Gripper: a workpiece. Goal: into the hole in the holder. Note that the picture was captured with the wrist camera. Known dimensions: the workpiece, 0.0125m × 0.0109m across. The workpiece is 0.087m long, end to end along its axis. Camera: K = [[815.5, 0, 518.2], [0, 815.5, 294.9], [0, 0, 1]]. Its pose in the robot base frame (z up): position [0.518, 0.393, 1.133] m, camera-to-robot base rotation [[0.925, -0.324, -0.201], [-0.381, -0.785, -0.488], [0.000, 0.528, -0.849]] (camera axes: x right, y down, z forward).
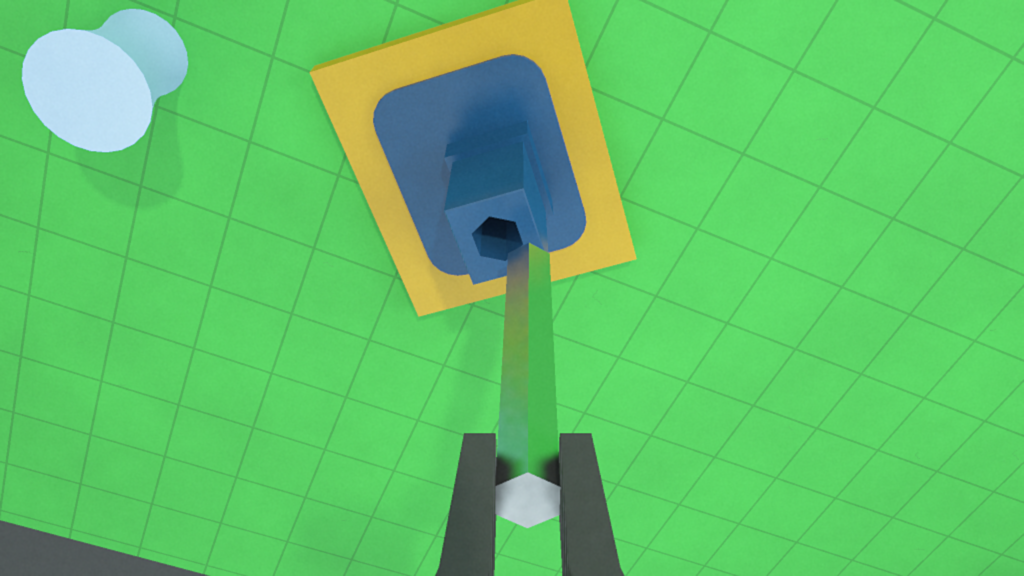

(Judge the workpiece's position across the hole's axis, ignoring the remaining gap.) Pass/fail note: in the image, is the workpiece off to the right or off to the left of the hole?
Off to the right

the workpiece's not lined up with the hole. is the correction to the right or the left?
to the left

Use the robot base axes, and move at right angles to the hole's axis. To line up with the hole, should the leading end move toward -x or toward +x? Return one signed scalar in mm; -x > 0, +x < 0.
8

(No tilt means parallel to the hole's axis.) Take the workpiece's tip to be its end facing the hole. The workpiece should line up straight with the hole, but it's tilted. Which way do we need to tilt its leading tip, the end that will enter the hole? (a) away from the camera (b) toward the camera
b

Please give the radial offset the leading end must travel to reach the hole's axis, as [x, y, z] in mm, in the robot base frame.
[-7.5, 3.9, 0.0]

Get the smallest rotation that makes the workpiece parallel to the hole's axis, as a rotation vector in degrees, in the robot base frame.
[3, 0, 0]

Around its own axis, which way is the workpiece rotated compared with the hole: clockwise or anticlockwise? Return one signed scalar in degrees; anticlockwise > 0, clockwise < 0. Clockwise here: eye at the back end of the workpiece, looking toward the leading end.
-17

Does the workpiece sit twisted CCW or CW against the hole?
It sits twisted 17° CW.
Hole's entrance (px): (497, 238)
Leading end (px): (528, 264)
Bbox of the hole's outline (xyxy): [472, 216, 522, 260]
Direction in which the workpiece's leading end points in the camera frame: [0.01, -0.49, 0.87]
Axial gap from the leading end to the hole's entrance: 13 mm
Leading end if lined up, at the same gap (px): (496, 261)
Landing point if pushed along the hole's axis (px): (528, 241)
